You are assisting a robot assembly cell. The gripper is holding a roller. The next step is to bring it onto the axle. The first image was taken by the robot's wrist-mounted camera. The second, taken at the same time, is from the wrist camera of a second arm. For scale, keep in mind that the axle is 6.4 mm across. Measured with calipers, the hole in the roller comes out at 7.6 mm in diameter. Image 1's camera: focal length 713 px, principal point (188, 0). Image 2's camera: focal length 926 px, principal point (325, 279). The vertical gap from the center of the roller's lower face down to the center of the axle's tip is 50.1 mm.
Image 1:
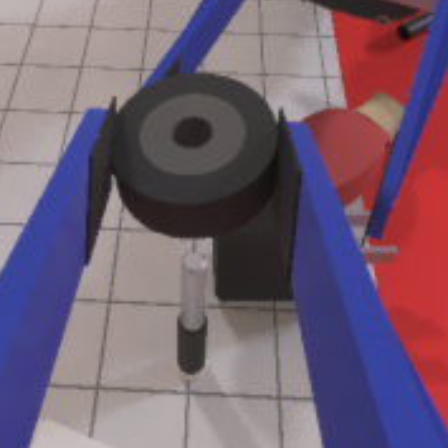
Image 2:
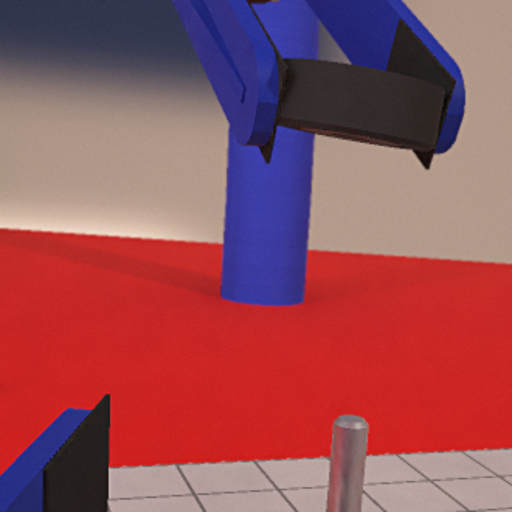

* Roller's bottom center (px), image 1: (197, 170)
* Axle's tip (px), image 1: (194, 260)
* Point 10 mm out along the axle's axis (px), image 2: (356, 364)
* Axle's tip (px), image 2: (351, 418)
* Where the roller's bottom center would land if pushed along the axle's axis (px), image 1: (193, 303)
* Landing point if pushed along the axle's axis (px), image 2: (328, 401)

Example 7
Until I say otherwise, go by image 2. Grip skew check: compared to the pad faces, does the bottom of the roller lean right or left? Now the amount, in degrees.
Left, 8°
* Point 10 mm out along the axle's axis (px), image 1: (194, 238)

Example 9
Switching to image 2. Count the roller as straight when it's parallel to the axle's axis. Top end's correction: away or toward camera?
toward

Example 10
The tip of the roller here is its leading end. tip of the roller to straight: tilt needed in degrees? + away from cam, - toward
+2°
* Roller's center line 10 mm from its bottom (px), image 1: (192, 136)

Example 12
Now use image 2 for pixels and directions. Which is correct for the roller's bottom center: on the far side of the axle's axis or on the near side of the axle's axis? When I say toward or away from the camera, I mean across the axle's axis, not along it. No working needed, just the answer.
Far side
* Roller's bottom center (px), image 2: (350, 137)
